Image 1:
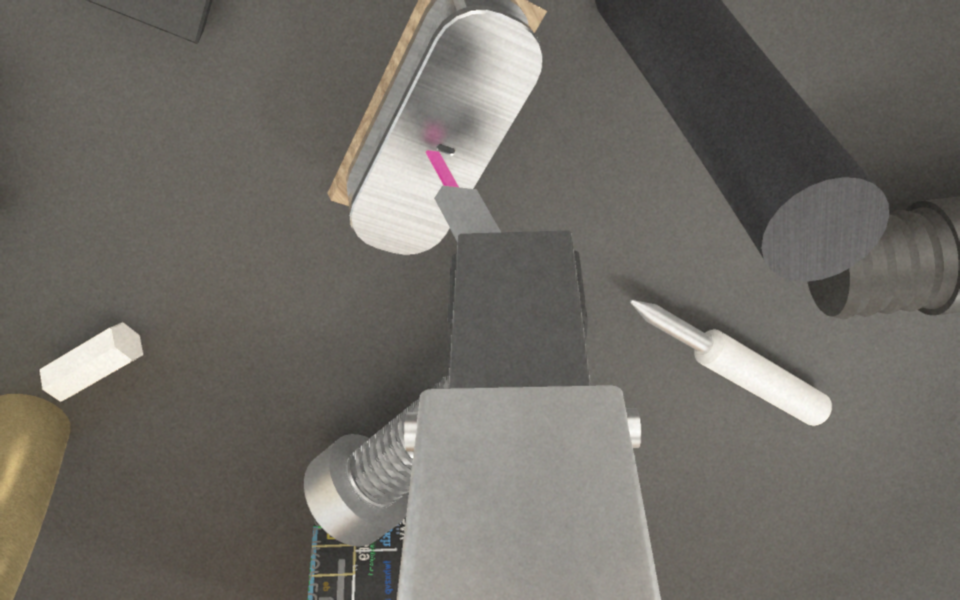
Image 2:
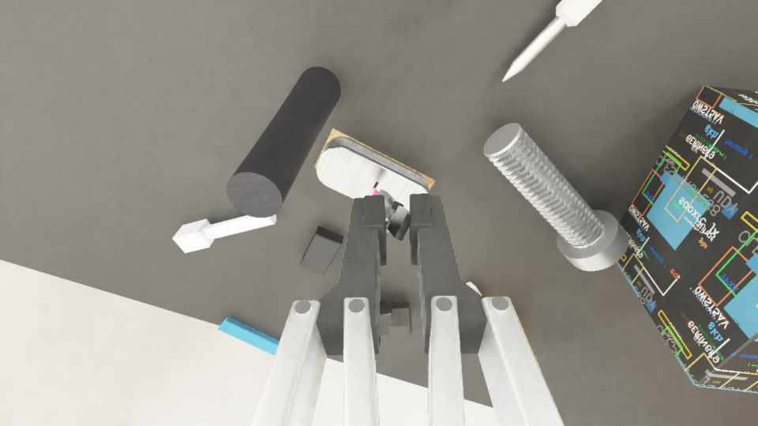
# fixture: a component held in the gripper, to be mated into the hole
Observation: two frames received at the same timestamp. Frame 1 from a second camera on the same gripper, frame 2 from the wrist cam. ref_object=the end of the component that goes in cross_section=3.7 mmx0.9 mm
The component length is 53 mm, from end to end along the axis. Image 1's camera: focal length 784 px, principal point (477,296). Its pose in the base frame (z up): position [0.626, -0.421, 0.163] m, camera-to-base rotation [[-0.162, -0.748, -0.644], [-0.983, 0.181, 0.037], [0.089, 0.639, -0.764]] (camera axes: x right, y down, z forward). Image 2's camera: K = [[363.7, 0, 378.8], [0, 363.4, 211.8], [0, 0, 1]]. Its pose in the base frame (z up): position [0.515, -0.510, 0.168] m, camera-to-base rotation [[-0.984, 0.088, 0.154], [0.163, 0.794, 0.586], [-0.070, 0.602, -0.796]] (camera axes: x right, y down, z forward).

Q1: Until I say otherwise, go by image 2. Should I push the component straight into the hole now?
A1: Not yet. Swing the component's tail end 13.0° left and 15.6° away from the camera, pivoting on its tip. Shift the component 1 mm right and 3 mm toward the camera. Then guide it straight in.
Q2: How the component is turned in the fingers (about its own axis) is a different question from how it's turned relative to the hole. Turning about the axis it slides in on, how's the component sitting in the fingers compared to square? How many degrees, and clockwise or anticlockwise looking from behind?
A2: 29.3 degrees clockwise
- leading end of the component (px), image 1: (432,152)
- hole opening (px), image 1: (446,149)
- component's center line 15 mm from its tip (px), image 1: (461,204)
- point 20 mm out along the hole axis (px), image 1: (461,204)
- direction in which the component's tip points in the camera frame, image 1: [-0.41, -0.77, 0.48]
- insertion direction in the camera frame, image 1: [-0.18, -0.67, 0.72]
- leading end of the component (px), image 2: (374,192)
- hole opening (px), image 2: (375,185)
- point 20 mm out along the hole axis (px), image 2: (374,206)
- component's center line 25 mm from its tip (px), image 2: (386,206)
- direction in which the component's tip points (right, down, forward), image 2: [-0.22, -0.29, 0.93]
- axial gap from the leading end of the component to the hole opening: 2 mm
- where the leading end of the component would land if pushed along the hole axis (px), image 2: (374,190)
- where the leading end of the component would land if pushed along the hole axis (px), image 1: (431,147)
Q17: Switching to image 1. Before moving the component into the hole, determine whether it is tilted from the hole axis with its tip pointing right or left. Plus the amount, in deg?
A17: 11.2° left
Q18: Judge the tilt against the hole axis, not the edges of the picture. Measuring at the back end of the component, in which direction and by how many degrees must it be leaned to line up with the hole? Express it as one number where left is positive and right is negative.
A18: +11.2°
